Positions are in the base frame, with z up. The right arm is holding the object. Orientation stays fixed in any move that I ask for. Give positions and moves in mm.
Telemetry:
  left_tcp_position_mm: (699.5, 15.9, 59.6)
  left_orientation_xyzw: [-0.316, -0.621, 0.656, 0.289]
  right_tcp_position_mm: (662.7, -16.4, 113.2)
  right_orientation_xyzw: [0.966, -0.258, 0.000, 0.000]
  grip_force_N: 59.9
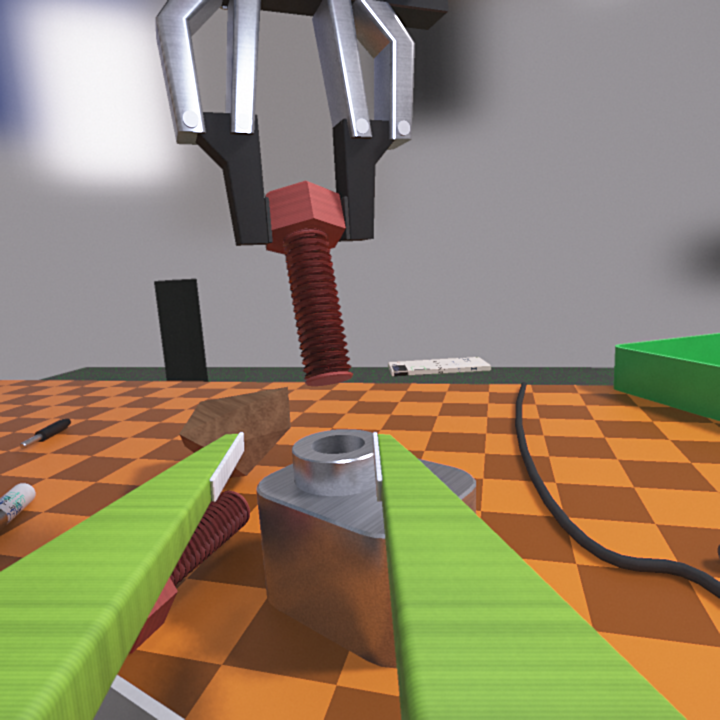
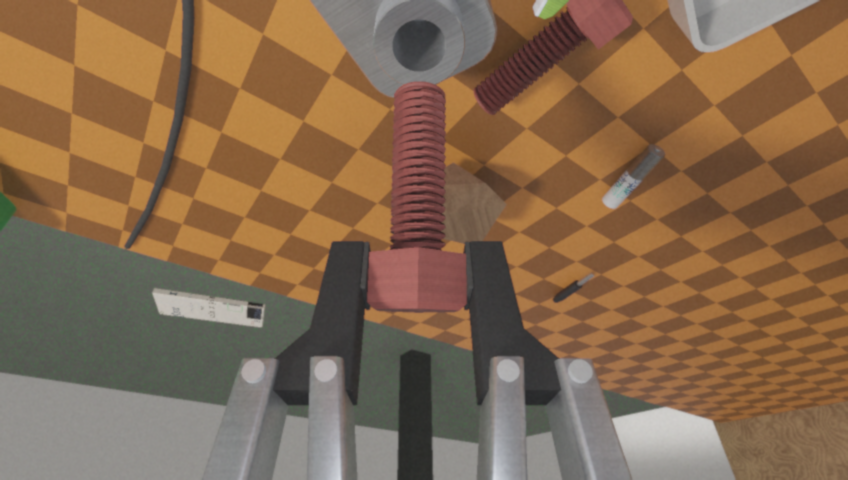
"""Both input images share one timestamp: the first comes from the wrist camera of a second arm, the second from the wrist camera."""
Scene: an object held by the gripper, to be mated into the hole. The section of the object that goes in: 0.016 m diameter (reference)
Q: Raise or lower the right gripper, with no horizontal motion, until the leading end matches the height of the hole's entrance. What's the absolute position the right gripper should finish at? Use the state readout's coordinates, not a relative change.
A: (662.7, -16.4, 93.4)

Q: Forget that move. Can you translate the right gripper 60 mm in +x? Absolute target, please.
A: (722.7, -16.4, 113.2)

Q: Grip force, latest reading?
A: 59.9 N
